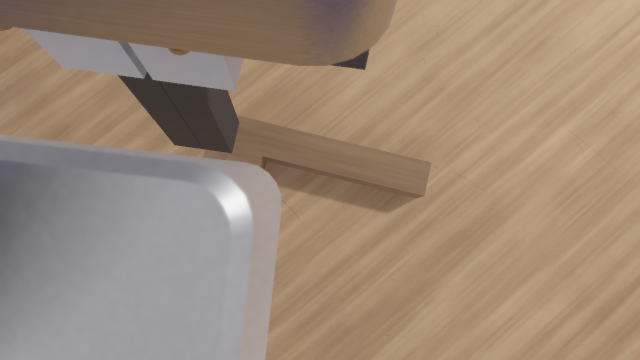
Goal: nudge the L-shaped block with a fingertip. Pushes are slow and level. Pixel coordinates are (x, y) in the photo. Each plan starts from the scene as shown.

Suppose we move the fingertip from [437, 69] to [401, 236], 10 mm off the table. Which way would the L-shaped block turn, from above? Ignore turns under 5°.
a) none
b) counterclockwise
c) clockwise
c

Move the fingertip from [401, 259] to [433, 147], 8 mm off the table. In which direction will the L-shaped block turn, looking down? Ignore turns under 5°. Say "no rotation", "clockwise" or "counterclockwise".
counterclockwise

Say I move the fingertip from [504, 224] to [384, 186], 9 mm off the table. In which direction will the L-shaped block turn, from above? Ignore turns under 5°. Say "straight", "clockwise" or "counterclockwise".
straight
